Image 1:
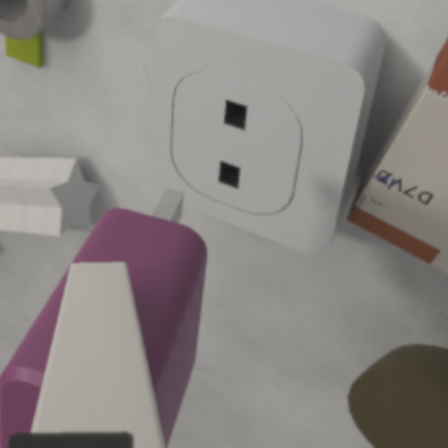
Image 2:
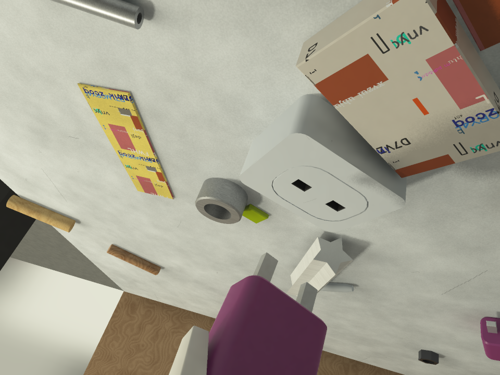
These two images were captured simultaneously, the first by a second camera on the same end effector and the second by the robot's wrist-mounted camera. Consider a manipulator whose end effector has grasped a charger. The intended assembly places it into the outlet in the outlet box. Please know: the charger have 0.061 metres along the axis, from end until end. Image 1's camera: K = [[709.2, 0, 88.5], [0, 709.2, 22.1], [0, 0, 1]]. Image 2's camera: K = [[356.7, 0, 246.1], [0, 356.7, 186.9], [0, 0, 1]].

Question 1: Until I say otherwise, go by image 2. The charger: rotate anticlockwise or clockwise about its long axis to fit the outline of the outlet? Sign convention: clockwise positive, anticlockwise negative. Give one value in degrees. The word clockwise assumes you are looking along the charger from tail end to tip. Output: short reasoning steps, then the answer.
Across its tip, its midline runs from (264, 253) to (315, 290)
Matched to the outlet, that would run from (264, 252) to (314, 290)
So it's rolled about 1° anticlockwise
So: 1
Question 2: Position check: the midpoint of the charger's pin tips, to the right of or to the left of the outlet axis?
left
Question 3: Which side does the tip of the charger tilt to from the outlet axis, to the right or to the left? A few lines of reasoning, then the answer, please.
Tip at (290, 272)
30 mm back along its center line: (267, 336)
If it were straight, that would be at (272, 344)
The difference has a component of 6.2 px to the left
At about 2.69 px/mm, that's 6.2 / 2.69 = 2.3 mm
Its tail end leans asin(2.3 / 30) = 4° that way, so its tip points to the right
So: right
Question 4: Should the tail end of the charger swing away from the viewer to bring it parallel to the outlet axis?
yes
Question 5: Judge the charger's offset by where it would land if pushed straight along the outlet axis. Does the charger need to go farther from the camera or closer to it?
Farther from the camera, by 5.7 mm.
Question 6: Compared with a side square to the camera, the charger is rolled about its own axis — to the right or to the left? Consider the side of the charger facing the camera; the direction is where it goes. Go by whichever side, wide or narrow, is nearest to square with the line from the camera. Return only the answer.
right
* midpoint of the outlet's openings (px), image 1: (232, 145)
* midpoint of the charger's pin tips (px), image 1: (170, 241)
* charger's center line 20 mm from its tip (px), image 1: (143, 300)
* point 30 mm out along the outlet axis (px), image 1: (187, 217)
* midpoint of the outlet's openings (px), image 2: (318, 195)
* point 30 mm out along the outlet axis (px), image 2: (307, 249)
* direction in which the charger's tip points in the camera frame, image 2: [0.36, -0.64, 0.68]
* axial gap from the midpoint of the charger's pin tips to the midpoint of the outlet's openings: 44.8 mm
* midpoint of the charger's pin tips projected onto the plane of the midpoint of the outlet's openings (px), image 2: (310, 187)
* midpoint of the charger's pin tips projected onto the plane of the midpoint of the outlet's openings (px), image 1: (241, 128)
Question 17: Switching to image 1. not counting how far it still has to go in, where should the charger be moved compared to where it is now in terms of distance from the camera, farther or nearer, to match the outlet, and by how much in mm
farther, 7.5 mm
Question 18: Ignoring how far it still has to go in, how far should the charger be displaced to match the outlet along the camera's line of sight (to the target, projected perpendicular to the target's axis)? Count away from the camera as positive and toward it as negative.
+7.5 mm
